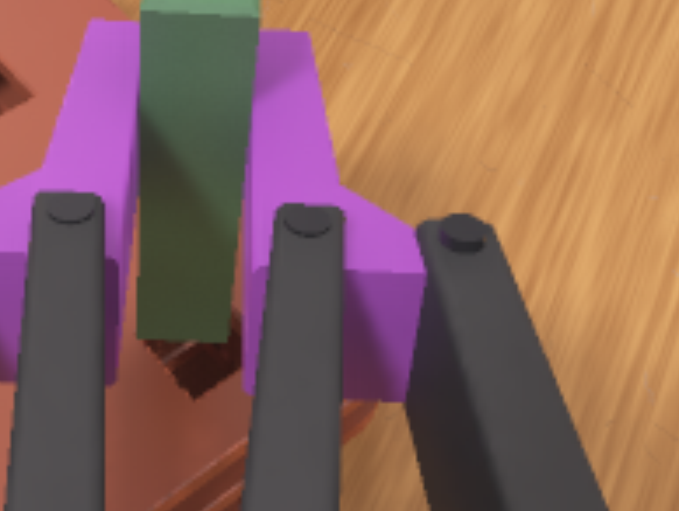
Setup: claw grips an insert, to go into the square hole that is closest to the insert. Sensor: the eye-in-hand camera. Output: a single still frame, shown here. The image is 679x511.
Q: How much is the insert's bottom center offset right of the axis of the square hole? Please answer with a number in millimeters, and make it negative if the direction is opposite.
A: -3.0
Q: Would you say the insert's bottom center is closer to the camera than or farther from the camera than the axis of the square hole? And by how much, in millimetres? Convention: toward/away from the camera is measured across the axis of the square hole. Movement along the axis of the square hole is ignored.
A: Farther, 0.6 mm
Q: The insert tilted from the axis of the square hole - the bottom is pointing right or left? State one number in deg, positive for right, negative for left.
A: 0
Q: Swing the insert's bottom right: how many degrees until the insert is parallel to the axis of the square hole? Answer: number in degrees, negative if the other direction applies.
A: 0
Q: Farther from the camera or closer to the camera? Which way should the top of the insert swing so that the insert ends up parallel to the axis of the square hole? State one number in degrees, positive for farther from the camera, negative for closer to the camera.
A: 0
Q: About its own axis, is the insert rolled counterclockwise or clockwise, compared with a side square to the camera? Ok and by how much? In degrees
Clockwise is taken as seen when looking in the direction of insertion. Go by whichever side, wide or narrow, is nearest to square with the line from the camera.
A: 0°
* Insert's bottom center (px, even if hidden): (184, 305)
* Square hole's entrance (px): (202, 340)
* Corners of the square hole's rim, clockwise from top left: (138, 332), (209, 285), (266, 347), (194, 398)
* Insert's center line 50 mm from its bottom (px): (197, 73)
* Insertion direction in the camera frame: [-0.06, 0.68, 0.73]
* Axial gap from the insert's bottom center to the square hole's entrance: 8.2 mm
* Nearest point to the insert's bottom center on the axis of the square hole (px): (204, 310)
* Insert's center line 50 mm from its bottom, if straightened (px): (197, 73)
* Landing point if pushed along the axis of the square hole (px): (182, 335)
